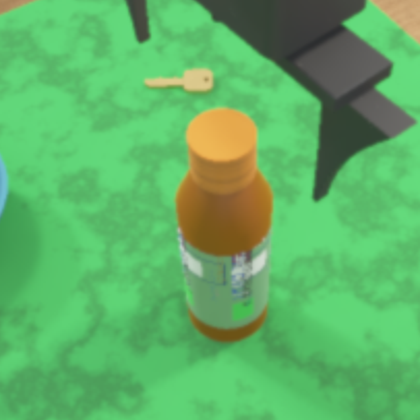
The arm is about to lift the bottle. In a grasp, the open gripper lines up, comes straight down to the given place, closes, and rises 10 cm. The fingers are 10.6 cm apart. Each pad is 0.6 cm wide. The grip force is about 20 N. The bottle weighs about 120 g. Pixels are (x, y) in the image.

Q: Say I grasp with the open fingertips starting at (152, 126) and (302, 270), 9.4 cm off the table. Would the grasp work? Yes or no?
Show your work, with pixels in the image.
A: Way in: clear.
The fingers overlap it by 3.6 cm from their tips.
Width at the pads: 4.0 cm
Once gripped, the pads press on it about 25° from head-on.
Weight: about 120 g
Center of mass: (225, 245), 0.0 cm horizontally from the middle of where it's gripped
The pads can hold that.
Answer: Yes
